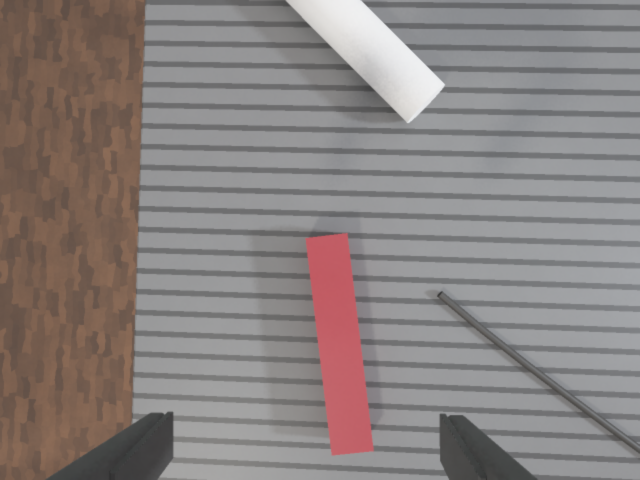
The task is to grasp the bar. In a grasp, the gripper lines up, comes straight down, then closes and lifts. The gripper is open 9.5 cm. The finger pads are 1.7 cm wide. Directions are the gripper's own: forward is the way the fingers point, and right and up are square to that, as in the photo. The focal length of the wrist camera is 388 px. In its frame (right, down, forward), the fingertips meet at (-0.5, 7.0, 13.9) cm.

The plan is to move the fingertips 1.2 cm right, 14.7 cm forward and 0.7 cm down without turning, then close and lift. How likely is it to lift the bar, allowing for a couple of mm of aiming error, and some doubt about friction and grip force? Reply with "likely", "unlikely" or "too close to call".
likely

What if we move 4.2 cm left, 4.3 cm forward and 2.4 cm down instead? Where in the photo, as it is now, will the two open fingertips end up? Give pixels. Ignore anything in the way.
(123, 438) and (323, 441)

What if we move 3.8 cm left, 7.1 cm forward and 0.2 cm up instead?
(158, 366) and (332, 367)
